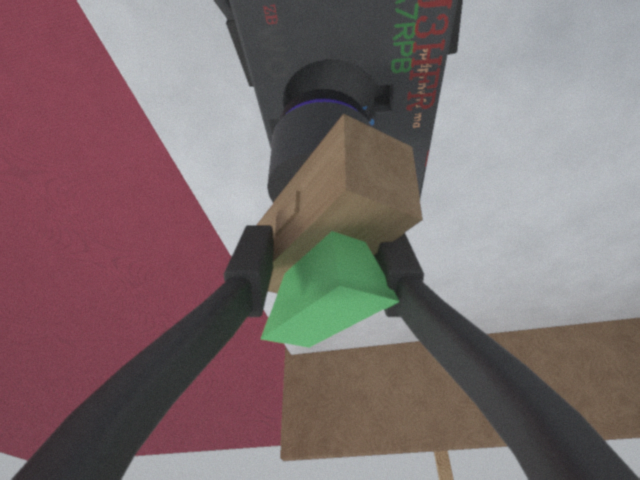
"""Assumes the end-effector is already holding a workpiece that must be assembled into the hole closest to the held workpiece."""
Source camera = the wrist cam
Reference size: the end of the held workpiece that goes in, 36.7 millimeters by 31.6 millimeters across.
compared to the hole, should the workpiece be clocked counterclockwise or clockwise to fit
counterclockwise
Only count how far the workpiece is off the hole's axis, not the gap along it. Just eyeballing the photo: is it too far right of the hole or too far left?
It's too far left.
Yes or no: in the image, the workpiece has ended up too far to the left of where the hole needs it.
Yes
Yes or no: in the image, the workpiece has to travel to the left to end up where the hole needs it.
No
